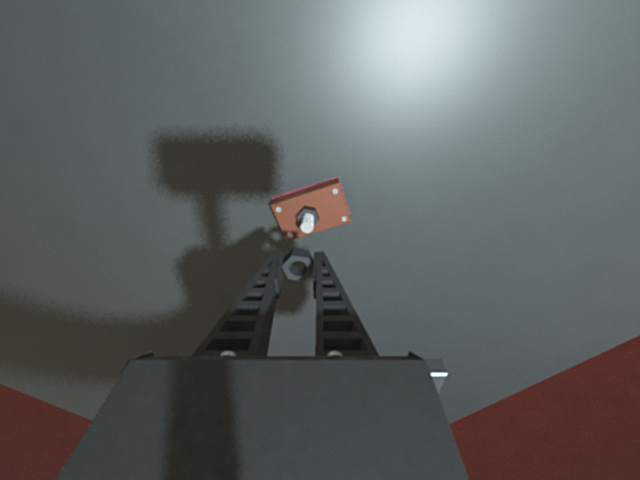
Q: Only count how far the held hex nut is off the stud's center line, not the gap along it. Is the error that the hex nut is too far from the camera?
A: No
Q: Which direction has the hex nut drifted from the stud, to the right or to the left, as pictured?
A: It has drifted to the left.
